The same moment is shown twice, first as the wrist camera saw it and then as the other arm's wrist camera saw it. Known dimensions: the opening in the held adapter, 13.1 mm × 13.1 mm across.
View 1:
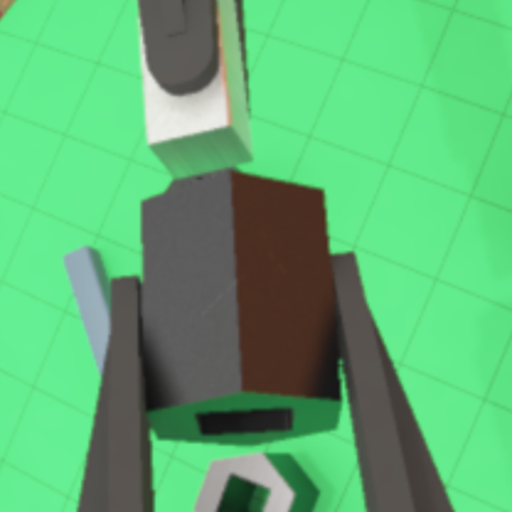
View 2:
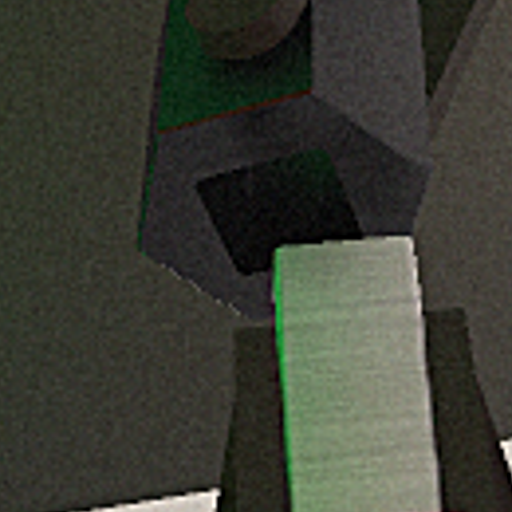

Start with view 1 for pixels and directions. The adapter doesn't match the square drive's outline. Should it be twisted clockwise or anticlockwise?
anticlockwise
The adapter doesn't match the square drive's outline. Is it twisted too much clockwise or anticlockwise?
clockwise
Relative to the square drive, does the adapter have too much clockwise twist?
Yes.
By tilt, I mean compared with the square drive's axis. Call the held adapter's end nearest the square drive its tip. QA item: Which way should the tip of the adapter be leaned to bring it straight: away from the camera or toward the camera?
The tip should be leaned 2° toward the camera.
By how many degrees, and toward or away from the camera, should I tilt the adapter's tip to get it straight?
2 degrees, toward the camera.
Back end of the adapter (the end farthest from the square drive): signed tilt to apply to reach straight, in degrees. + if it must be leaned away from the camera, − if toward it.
2°
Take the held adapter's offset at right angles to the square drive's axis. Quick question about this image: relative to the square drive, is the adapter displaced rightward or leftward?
It's displaced rightward.
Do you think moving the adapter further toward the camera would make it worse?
No
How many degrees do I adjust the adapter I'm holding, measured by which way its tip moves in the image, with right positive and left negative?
-3°
